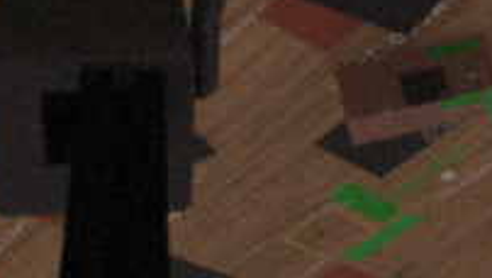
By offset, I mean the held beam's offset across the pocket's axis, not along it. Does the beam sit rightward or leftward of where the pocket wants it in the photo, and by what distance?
Rightward, 6.9 mm
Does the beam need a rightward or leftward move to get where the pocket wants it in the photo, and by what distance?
Leftward, 6.9 mm
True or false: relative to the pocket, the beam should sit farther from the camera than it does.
True
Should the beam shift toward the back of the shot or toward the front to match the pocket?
Toward the back
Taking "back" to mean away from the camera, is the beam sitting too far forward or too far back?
too far forward
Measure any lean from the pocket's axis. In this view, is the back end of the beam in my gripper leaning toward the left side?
Yes
